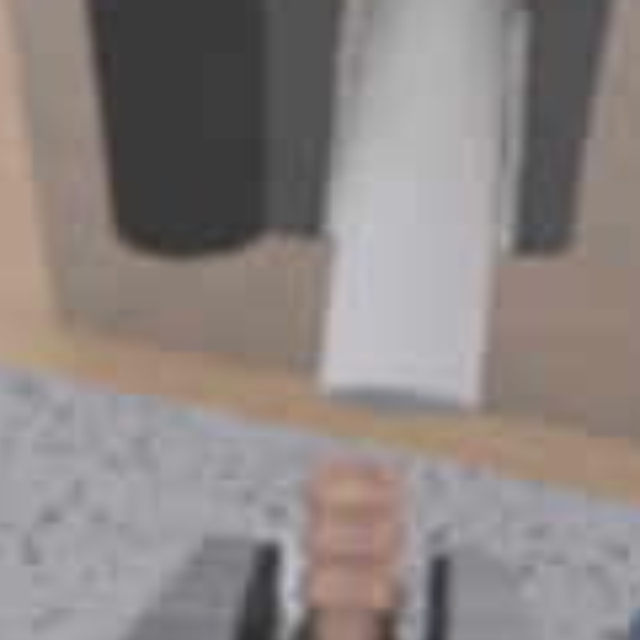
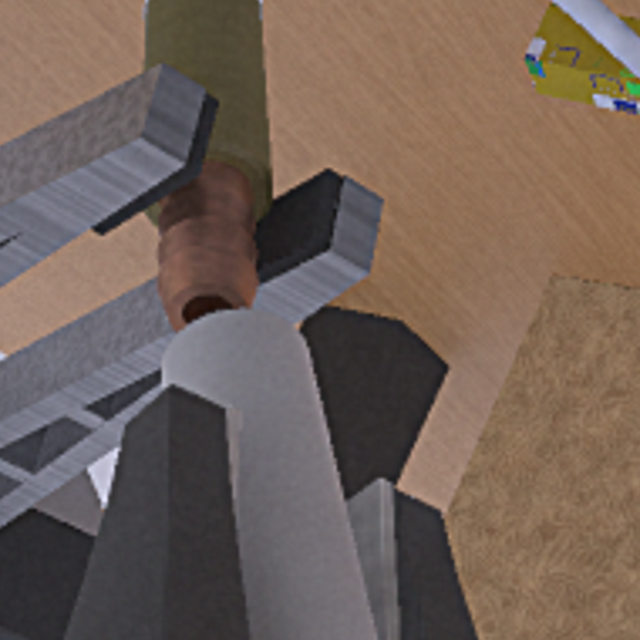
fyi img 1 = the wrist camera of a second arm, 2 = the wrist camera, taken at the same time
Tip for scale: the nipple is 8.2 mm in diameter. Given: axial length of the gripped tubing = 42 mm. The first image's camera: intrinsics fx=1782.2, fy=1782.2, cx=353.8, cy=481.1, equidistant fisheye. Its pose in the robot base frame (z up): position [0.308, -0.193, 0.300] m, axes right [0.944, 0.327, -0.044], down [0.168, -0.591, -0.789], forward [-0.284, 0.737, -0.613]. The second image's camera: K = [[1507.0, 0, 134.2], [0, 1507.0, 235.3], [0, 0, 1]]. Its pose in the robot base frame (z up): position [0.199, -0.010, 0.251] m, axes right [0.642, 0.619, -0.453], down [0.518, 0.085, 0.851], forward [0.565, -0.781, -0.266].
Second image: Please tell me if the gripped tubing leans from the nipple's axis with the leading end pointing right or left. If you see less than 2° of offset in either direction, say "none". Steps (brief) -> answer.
Leading end at (234, 363)
20 mm back along its center line: (270, 566)
If it were straight, that would be at (242, 580)
The difference has a component of 28.8 px right
At about 15.21 px/mm, that's 28.8 / 15.21 = 1.9 mm
Its rear end leans asin(1.9 / 20) = 5° that way, so its leading end points left
So: left
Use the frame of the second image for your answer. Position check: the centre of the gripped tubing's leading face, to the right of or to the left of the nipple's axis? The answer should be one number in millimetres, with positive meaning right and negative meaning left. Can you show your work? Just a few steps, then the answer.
Leading end at (234, 363), nipple at (207, 313)
Gap along the axis ≈ 4.2 mm
Pushed straight on, it lands at (233, 325)
Its miss has a component of 25.3 px right
Scale that way ≈ 12.83 px/mm
Offset = 25.3 / 12.83 = 2.0 mm
So: 2.0
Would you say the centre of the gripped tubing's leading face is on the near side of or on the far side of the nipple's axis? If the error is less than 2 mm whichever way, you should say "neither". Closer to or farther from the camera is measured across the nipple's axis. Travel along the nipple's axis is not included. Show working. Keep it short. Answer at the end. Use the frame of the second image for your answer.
The second image: leading end at (234, 363), nipple at (207, 313)
The first image: leading end at (397, 404), nipple at (359, 459)
Let g be the gap along the axis, d the offset away from the second image's camera, and s the offset to the right in the second image
s ≈ 2.0 mm
In the second image it looks 3.9 mm out along the axis: 0.69 g + 0.72 d - 0.01 s = 3.9
In the first image it looks 4.1 mm out along the axis: 1.0 g + 0.03 d - 0.02 s = 4.1
Solving: g = 4.1 mm, d = 1.5 mm
So: neither
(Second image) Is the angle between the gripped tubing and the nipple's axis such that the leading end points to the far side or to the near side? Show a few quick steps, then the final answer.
If it were straight, the gripped tubing would be seen about 46° from end-on
It's seen about 42° from end-on
Its rear end leans 46 - 42 = 4° to the near side, so its leading end points to the far side
So: far side
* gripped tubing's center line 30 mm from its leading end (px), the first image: (437, 21)
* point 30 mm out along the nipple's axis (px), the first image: (388, 56)
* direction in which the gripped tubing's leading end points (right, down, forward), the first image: [-0.11, 0.99, -0.13]
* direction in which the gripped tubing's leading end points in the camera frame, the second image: [-0.06, -0.60, 0.80]
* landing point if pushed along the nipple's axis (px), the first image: (393, 461)
